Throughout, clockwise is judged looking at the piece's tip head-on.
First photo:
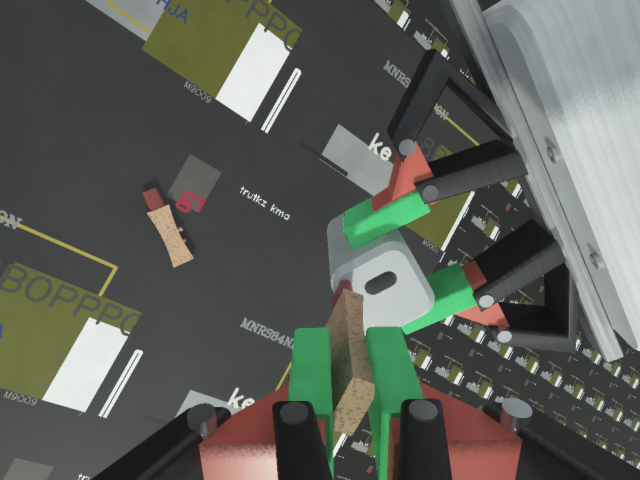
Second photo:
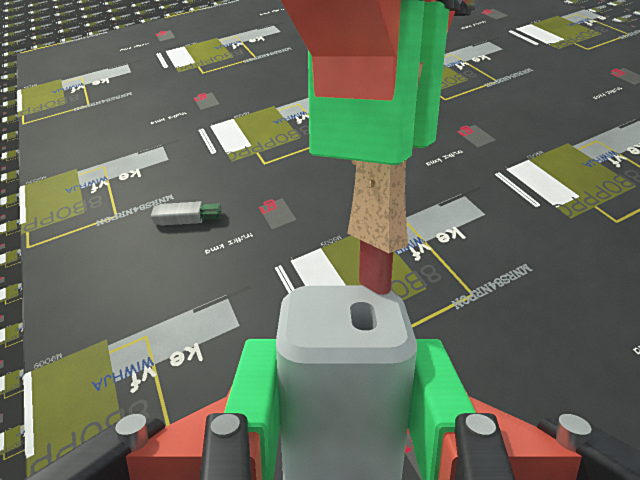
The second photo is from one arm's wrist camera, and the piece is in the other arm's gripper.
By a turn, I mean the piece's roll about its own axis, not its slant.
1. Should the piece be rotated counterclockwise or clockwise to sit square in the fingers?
Clockwise

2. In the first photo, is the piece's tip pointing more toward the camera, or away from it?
Away
